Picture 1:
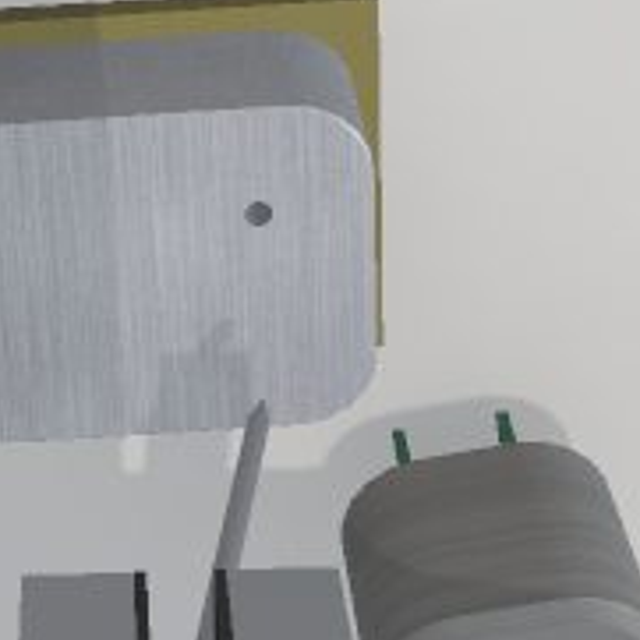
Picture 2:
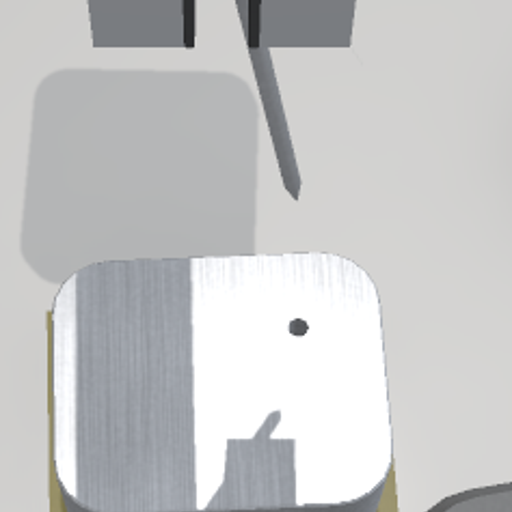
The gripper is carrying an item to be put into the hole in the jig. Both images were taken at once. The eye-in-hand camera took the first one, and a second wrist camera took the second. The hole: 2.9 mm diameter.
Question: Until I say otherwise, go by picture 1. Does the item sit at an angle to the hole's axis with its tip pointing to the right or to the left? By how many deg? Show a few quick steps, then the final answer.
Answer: Tip at [263, 400]
20 mm back along its center line: [229, 551]
If it were straight, that would be at [284, 555]
The difference has a component of 53.9 px to the left
At about 12.49 px/mm, that's 53.9 / 12.49 = 4.3 mm
Its back end leans asin(4.3 / 20) = 12° that way, so its tip points to the right
=> Right, 12°

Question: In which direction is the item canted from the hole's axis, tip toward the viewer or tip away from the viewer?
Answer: Away

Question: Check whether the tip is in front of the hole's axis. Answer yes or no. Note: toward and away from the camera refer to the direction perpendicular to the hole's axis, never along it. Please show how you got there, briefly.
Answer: Picture 1: tip at [263, 400], hole at [258, 213]
Picture 2: tip at [296, 199], hole at [298, 327]
Let g be the gap along the axis, d the offset away from picture 1's camera, and s the offset to the right in picture 1
s ≈ -2.2 mm
In picture 1 it looks 16.4 mm out along the axis: 0.53 g + 0.85 d + 0.01 s = 16.4
In picture 2 it looks 14.3 mm out along the axis: 0.52 g - 0.83 d + 0.21 s = 14.3
Solving: g = 29.7 mm, d = 0.8 mm
=> No
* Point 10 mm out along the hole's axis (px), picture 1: [267, 268]
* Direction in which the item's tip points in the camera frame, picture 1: [0.20, -0.40, 0.90]
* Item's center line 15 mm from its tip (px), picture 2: [274, 110]
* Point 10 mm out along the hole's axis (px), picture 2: [302, 287]
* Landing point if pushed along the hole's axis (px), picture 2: [283, 333]
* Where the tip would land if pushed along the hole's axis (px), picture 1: [238, 222]

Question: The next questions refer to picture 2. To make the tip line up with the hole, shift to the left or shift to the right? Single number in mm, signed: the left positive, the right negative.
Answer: -1.9

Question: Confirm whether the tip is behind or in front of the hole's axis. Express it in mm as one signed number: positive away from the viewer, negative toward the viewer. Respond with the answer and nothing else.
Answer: -1.2
